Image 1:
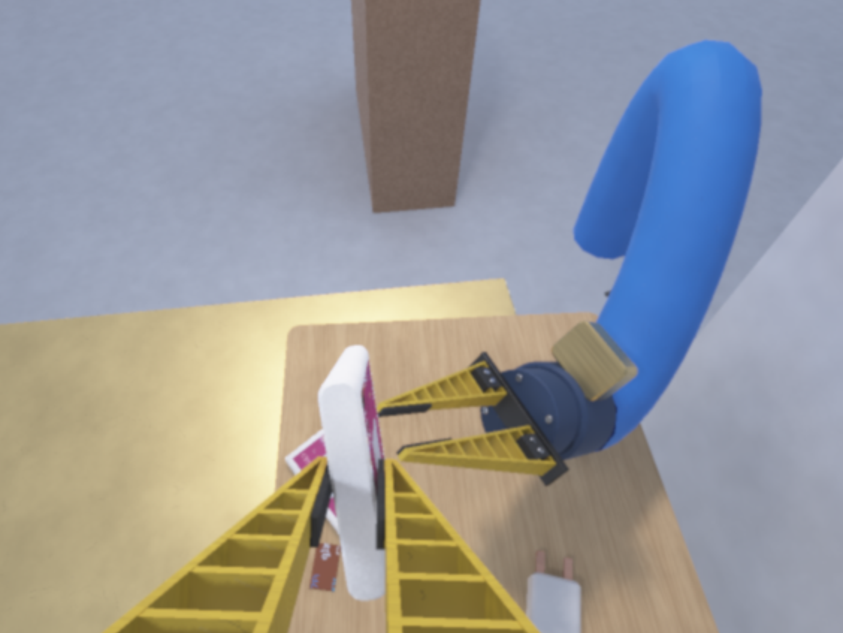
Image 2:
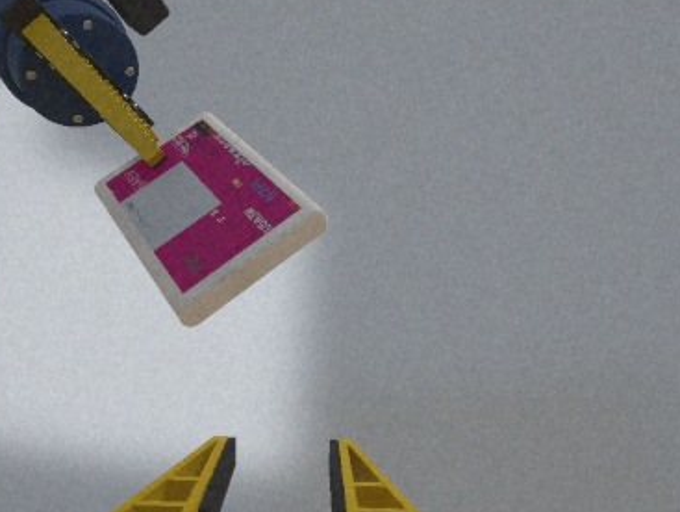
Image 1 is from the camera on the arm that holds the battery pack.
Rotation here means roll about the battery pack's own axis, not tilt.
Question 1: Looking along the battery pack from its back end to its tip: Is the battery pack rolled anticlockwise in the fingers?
yes
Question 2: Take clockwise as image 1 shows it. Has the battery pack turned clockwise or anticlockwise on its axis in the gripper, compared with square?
anticlockwise
